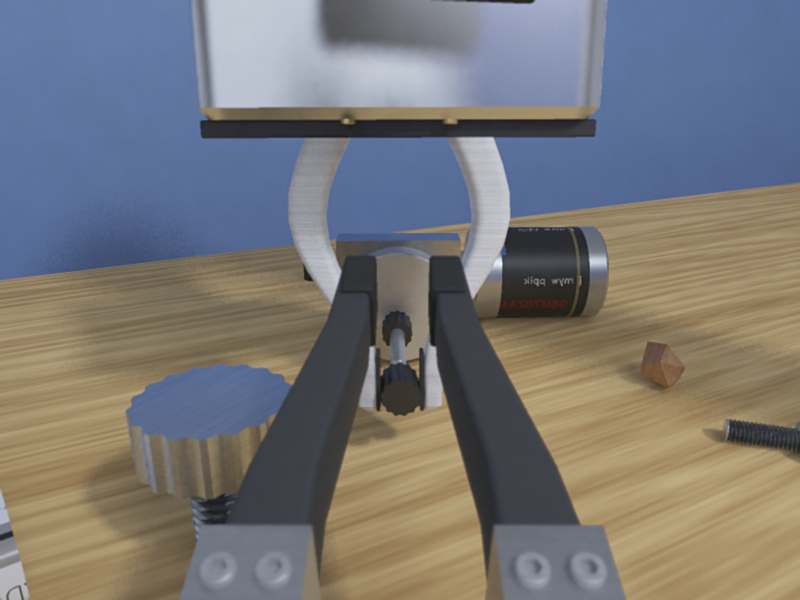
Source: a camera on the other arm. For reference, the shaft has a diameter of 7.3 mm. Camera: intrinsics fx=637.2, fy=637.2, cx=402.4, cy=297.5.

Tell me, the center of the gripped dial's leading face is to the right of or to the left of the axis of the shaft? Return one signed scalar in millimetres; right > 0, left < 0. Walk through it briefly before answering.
Leading end at (399, 379), shaft at (397, 367)
Gap along the axis ≈ 28.4 mm
Pushed straight on, it lands at (398, 351)
Its miss has a component of 0.8 px right
Scale that way ≈ 2.27 px/mm
Offset = 0.8 / 2.27 = 0.4 mm
Answer: 0.4

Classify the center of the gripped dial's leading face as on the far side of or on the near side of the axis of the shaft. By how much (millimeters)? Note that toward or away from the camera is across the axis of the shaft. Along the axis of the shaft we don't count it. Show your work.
Leading end at (399, 379), shaft at (397, 367)
Gap along the axis ≈ 28.4 mm
Pushed straight on, it lands at (398, 351)
Its miss has a component of 16.9 px to the near side
Scale that way ≈ 2.08 px/mm
Offset = 16.9 / 2.08 = 8.1 mm
Answer: Near side, 8.1 mm

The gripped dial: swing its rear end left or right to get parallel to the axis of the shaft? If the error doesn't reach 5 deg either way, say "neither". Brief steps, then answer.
Leading end at (399, 379)
10 mm back along its center line: (400, 391)
If it were straight, that would be at (399, 391)
The difference has a component of 1.1 px right
At about 2.62 px/mm, that's 1.1 / 2.62 = 0.4 mm
Its rear end leans asin(0.4 / 10) = 2° that way, so its leading end points left
Answer: neither
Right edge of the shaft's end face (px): (404, 367)
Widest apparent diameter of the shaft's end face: 13 px
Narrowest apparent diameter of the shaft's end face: 12 px
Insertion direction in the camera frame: [-0.02, -0.32, 0.95]
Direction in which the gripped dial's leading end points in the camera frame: [-0.06, -0.32, 0.95]
